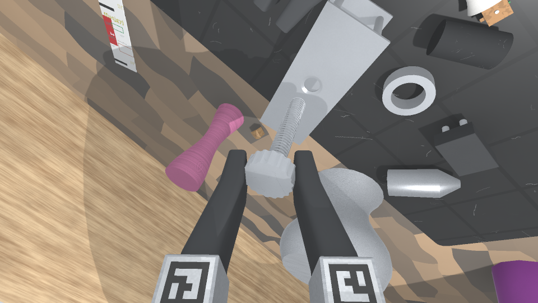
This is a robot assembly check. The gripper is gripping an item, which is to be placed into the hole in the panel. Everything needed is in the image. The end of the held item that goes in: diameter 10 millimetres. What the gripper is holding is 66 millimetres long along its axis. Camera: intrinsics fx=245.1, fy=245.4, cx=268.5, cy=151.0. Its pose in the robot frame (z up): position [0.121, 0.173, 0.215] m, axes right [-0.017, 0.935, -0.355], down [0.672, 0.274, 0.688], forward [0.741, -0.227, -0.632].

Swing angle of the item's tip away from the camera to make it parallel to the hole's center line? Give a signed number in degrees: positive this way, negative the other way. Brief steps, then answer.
If it were straight, the item would be seen about 38° from end-on
It's seen about 34° from end-on
Its tail end leans 38 - 34 = 4° closer to the camera, so its tip points farther from the camera
Final answer: -4
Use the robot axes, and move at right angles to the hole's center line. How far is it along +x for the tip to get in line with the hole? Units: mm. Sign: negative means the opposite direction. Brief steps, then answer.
Move right ≈ 2.8 mm, along [0.25, 0.97, 0.00]
Move farther from the camera ≈ -3.4 mm, along [0.97, -0.25, 0.00]
x: 2.8 × 0.25 + -3.4 × 0.97 = -2.6 mm
Final answer: -2.6
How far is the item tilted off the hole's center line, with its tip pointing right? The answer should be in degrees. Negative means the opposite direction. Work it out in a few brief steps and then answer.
Tip at [298, 103]
50 mm back along its center line: [276, 157]
If it were straight, that would be at [270, 159]
The difference has a component of 4.8 px right
At about 2.01 px/mm, that's 4.8 / 2.01 = 2.4 mm
Its tail end leans asin(2.4 / 50) = 3° that way, so its tip points left
Final answer: -3
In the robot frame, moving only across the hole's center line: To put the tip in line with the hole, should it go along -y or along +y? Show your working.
Move right ≈ 2.8 mm, along [0.25, 0.97, 0.00]
Move farther from the camera ≈ -3.4 mm, along [0.97, -0.25, 0.00]
y: 2.8 × 0.97 + -3.4 × -0.25 = 3.6 mm
Final answer: +y
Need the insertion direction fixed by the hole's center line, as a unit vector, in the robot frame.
[0.00, 0.00, -1.00]
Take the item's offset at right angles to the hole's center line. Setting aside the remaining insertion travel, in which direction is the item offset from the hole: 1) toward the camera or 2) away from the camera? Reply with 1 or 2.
2
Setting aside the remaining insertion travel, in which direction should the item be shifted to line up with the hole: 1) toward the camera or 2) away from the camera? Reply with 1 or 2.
1
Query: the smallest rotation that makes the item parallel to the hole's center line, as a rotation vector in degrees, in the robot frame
[4, 3, 0]
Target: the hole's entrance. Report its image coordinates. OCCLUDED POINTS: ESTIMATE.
[311, 85]
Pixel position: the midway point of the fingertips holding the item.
[270, 164]
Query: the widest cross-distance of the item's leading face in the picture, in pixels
15 px
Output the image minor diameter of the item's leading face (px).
13 px
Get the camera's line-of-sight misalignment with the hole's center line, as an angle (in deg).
33°
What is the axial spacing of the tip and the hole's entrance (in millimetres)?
18.8 mm
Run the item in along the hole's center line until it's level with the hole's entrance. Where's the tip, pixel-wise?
[305, 87]
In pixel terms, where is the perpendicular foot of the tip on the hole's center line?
[304, 101]
